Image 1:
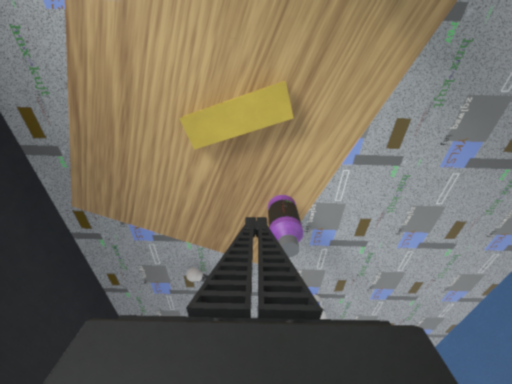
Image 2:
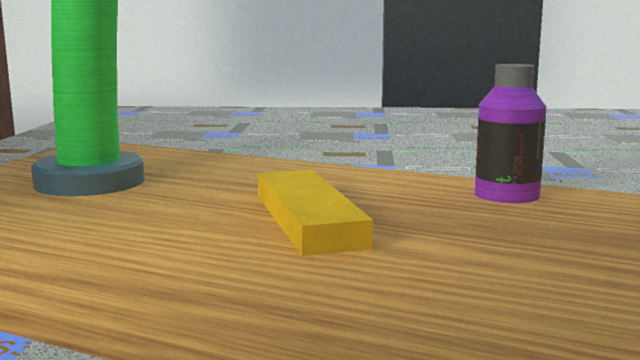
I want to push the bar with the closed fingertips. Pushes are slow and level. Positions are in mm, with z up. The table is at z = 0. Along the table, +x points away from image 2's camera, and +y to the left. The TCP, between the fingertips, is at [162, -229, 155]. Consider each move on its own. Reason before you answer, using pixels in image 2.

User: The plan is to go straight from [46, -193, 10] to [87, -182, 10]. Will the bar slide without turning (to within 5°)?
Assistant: Center of mass: [308, 206]
Path: [349, 249] to [328, 227]
The line of the push goes through the center of mass.
That leaves almost no lever to turn it.
Answer: Yes

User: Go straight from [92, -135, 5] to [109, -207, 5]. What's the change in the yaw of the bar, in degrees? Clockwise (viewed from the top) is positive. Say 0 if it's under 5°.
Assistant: Center of mass: [308, 206]
Path: [254, 232] to [366, 224]
Looking along the push, its line passes 36 mm right of the center of mass.
Pushing on the right turns it counterclockwise.
Answer: -41

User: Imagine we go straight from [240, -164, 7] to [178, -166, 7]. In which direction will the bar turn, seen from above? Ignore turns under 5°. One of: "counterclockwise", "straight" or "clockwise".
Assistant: Center of mass: [308, 206]
Path: [305, 176] to [306, 195]
Looking along the push, its line passes 1 mm right of the center of mass.
That leaves almost no lever to turn it.
Answer: straight
